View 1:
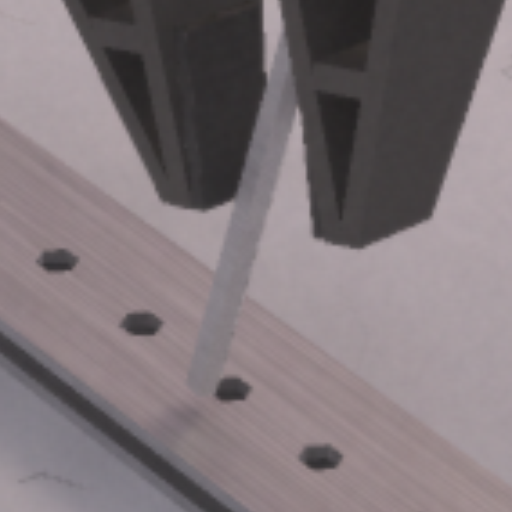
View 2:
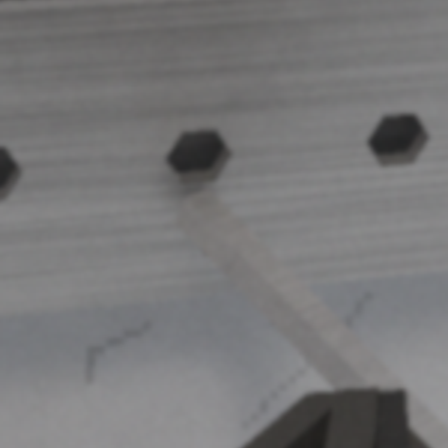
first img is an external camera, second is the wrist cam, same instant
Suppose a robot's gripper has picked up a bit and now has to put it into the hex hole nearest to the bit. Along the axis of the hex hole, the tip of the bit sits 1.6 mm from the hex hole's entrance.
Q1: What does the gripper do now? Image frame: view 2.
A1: Tilt the bit's rear end 16° left and 10° toward the camera, pivoting on its tip. Roll it 6° clockwise, as seen from its rear end. Shift the bit 1 mm right and 3 mm toward the camera. Then guide it straight in.
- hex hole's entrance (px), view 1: [229, 389]
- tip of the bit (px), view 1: [202, 384]
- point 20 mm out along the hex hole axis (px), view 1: [236, 203]
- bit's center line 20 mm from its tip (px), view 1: [241, 245]
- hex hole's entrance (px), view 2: [198, 157]
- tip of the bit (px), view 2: [196, 211]
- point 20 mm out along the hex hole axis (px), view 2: [260, 323]
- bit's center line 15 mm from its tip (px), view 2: [320, 336]
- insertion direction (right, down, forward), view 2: [-0.31, -0.33, 0.89]
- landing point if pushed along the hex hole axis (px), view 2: [192, 199]
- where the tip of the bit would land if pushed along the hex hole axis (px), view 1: [202, 398]
